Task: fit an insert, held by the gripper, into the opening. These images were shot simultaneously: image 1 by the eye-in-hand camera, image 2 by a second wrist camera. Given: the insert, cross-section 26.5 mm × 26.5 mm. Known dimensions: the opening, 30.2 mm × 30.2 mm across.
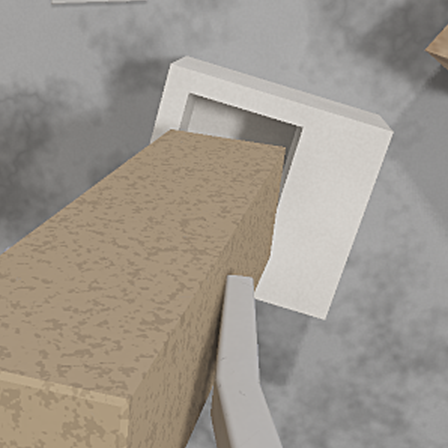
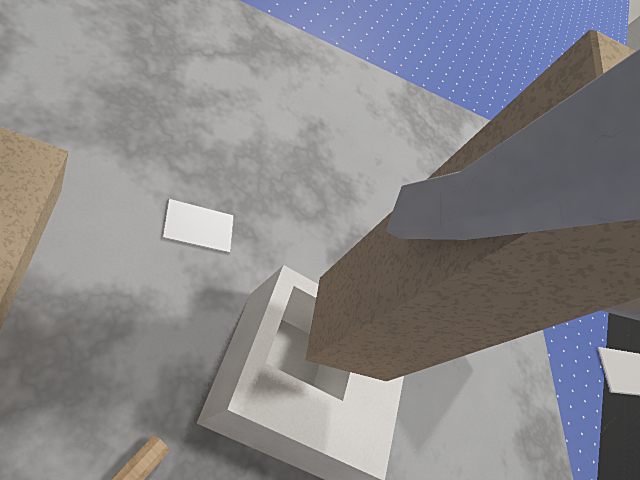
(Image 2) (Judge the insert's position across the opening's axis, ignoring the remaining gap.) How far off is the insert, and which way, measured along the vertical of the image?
1.5 mm toward the bottom
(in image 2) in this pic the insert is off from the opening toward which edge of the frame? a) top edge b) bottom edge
b
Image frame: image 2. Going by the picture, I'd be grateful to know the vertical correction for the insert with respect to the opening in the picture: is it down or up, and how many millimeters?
Up, 1.5 mm
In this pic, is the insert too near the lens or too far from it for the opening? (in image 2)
Too near
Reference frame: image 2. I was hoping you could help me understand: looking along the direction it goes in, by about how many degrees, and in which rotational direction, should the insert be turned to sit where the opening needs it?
10° clockwise
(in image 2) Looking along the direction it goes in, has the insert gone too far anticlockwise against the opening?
Yes
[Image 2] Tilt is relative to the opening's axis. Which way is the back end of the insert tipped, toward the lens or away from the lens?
Toward the lens
